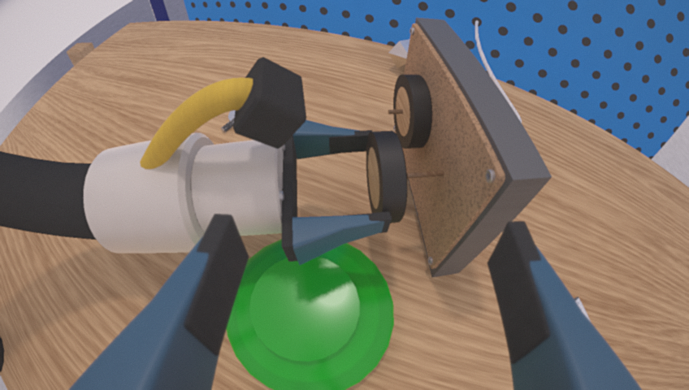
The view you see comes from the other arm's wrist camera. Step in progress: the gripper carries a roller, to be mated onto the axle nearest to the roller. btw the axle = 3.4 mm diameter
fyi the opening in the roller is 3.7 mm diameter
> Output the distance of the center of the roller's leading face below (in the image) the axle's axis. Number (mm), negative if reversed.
0.0
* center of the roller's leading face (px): [394, 176]
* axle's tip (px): [407, 175]
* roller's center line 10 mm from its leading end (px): [378, 177]
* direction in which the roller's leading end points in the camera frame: [0.99, -0.08, 0.06]
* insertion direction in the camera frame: [0.99, -0.08, 0.06]
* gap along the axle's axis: 7.6 mm
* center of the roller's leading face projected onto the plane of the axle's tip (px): [407, 175]
